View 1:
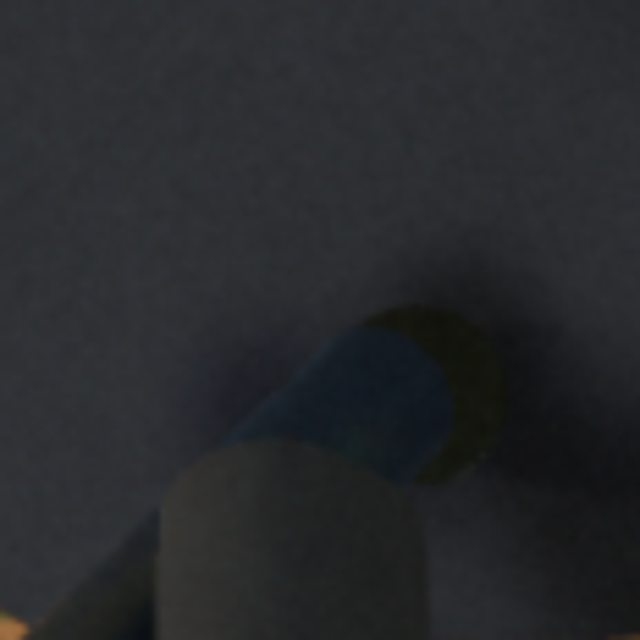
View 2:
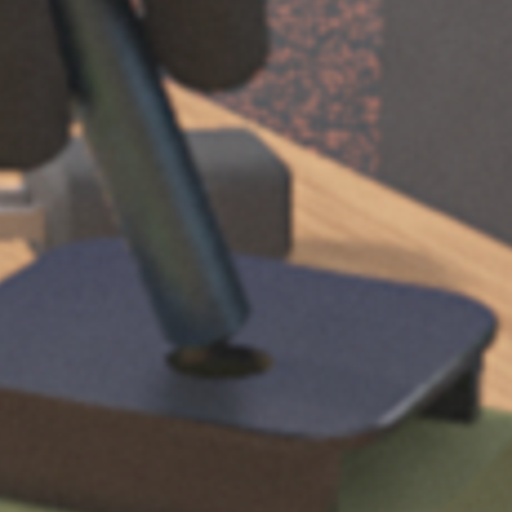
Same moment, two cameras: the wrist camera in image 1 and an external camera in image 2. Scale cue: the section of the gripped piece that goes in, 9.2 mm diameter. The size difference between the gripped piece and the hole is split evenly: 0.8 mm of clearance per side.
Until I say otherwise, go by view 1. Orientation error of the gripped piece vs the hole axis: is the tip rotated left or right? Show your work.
Tip at (386, 393)
20 mm back along its center line: (237, 547)
If it were straight, that would be at (327, 458)
The difference has a component of 91.1 px left
At about 18.58 px/mm, that's 91.1 / 18.58 = 4.9 mm
Its tail end leans asin(4.9 / 20) = 14° that way, so its tip points right
Answer: right
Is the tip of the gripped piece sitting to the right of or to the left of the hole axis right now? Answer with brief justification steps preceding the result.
Tip at (386, 393), hole at (415, 396)
Gap along the axis ≈ 2.7 mm
Pushed straight in, it lands at (393, 385)
Its miss has a component of 22.1 px left
Scale that way ≈ 16.75 px/mm
Offset = 22.1 / 16.75 = 1.3 mm
Answer: left
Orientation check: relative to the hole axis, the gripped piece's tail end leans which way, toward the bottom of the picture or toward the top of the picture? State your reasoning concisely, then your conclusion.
Tip at (386, 393)
20 mm back along its center line: (237, 547)
If it were straight, that would be at (327, 458)
The difference has a component of 99.4 px toward the bottom of the picture
At about 18.55 px/mm, that's 99.4 / 18.55 = 5.4 mm
Its tail end leans asin(5.4 / 20) = 16° that way, so its tip points toward the top of the picture
Answer: down
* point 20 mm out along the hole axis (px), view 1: (360, 461)
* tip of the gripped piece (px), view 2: (210, 331)
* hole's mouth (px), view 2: (219, 360)
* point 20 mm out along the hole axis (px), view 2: (223, 165)
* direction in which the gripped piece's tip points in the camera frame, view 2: [0.29, 0.80, 0.52]
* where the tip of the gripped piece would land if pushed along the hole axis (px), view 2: (210, 356)
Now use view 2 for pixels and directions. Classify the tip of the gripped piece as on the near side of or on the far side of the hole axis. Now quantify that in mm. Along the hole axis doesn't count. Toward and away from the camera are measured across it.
far side, 1.1 mm
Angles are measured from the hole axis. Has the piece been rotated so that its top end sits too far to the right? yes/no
no
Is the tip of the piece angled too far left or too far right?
Too far right
